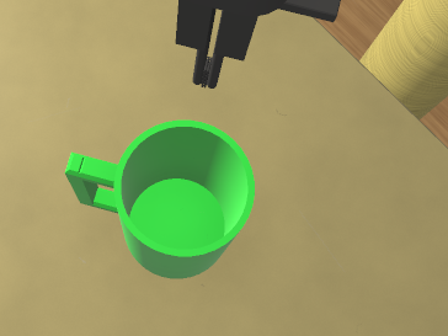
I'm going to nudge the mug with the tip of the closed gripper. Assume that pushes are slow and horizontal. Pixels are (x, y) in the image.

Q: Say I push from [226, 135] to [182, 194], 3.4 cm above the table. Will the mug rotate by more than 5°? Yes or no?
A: No
